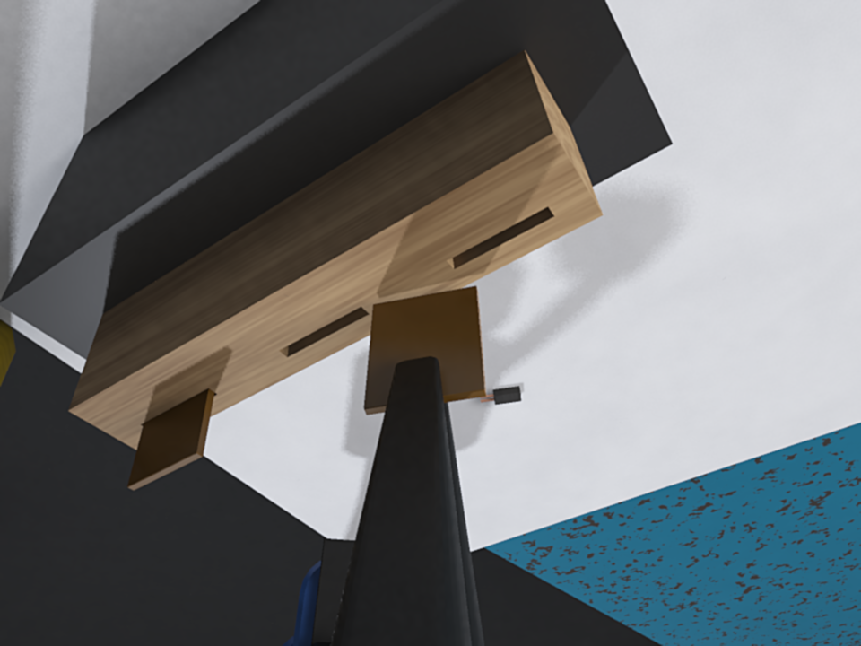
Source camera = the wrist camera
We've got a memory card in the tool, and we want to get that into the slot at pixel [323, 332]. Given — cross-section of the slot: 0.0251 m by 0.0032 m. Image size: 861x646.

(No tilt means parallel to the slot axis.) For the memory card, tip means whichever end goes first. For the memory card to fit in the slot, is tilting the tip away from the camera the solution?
No

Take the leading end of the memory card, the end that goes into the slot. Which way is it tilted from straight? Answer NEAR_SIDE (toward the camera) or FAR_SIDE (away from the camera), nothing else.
FAR_SIDE

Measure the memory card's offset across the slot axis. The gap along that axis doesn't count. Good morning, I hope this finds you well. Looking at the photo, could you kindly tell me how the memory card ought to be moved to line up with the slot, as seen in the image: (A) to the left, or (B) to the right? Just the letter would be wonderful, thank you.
A

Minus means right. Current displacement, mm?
-23.8 mm

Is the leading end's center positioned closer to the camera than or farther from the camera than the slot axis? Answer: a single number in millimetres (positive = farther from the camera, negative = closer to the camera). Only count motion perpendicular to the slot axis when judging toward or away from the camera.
-13.4

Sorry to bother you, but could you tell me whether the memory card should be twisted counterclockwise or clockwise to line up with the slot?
Counterclockwise

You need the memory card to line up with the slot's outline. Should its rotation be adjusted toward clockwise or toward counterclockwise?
It should be adjusted toward counterclockwise.

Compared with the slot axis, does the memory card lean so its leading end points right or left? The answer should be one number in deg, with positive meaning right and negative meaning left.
+4

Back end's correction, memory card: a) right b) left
a
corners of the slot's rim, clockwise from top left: [278, 350], [361, 306], [369, 314], [287, 357]
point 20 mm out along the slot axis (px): [319, 398]
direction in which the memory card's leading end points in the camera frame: [0.00, -0.66, 0.75]
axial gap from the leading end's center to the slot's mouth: 2.5 mm
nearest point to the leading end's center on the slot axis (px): [322, 340]
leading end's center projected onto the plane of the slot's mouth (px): [424, 290]
